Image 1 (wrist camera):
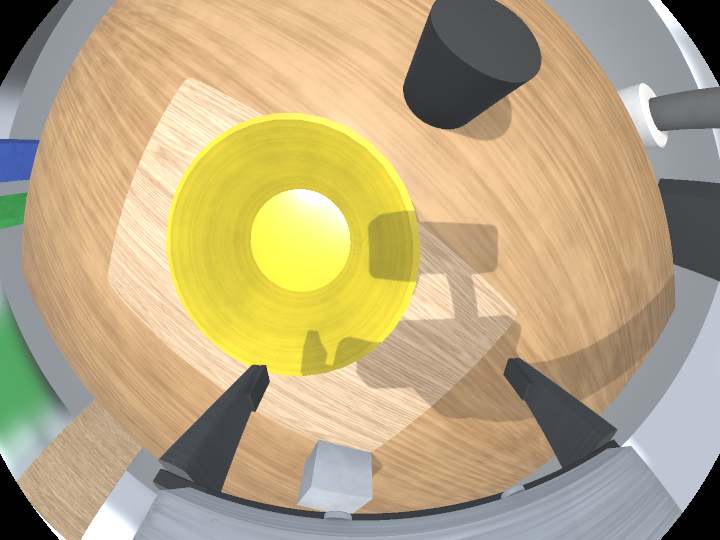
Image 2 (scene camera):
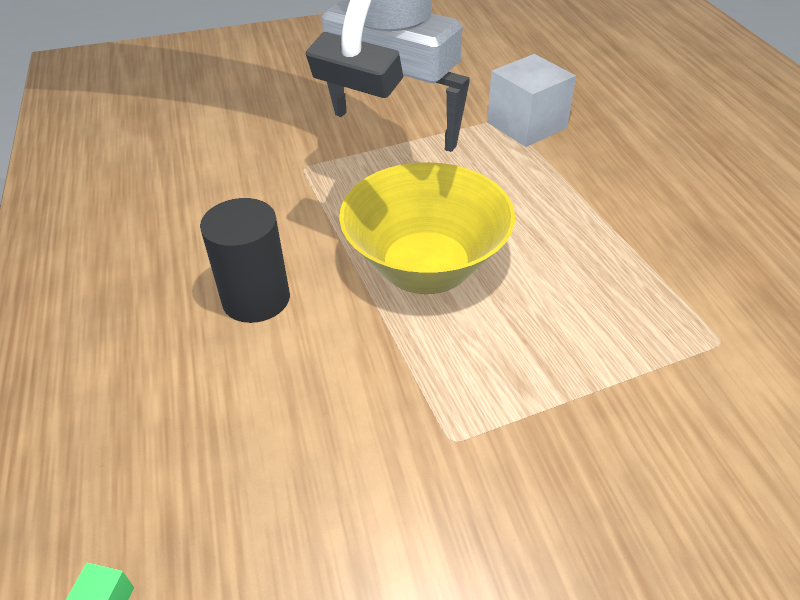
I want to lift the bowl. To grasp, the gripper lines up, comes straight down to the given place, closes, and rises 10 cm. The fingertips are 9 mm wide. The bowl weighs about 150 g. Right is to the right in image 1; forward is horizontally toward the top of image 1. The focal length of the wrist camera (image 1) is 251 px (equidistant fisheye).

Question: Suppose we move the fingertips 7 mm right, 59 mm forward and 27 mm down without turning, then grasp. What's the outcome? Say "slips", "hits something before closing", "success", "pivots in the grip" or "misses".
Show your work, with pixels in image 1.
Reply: Open fingertips: (288, 226) and (509, 229)
Their height above the table: 67 mm
Way in: clear.
Between the pads: nothing. They close 11 mm short of it.
Answer: misses
